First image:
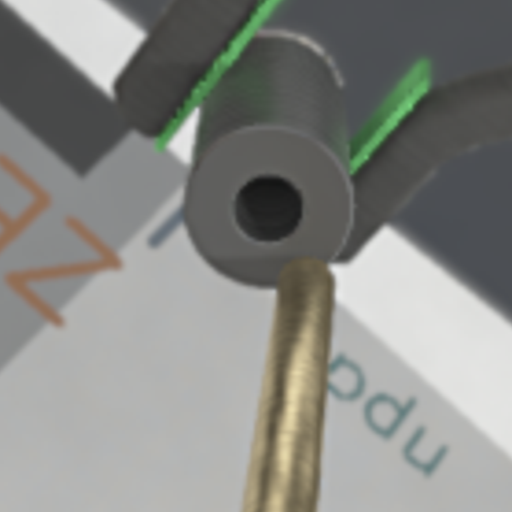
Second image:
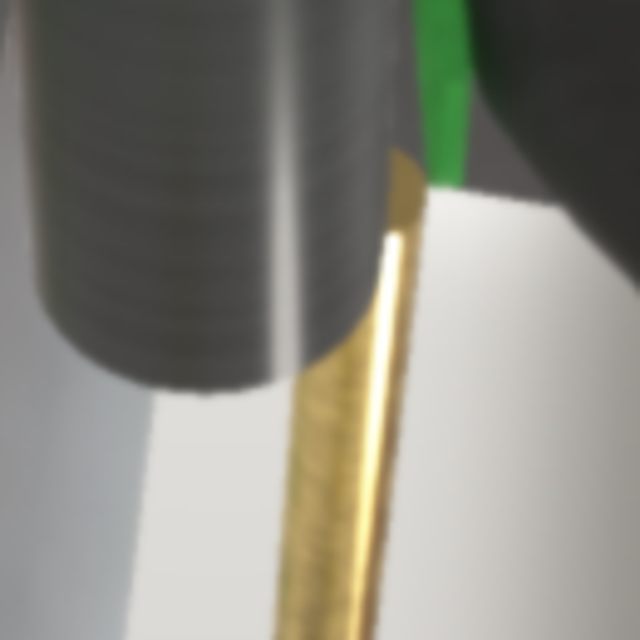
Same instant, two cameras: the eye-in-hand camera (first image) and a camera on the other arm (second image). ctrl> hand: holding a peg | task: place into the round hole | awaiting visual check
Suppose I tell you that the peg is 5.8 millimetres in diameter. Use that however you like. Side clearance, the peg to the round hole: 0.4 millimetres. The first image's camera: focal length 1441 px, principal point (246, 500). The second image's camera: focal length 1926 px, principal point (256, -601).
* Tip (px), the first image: (306, 284)
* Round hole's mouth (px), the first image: (268, 210)
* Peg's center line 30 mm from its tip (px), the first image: (288, 438)
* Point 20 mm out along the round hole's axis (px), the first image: (264, 299)
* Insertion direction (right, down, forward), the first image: [0.03, -0.54, 0.84]
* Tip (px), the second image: (367, 188)
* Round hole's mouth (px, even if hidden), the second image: (209, 244)
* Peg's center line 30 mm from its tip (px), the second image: (329, 582)
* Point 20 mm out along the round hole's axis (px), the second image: (213, 535)
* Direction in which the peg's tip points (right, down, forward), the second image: [0.04, -0.90, -0.44]
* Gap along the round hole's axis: 0 mm
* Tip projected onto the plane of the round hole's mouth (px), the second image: (367, 183)
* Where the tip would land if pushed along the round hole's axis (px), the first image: (306, 283)
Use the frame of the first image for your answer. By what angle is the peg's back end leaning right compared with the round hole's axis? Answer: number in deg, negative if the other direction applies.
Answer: -3
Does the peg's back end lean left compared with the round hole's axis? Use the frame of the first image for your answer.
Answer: Yes
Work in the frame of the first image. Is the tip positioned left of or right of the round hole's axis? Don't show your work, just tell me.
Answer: Right
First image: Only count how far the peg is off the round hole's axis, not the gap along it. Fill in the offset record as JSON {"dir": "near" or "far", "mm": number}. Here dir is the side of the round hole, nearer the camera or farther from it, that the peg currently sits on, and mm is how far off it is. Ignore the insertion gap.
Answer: {"dir": "far", "mm": 7}
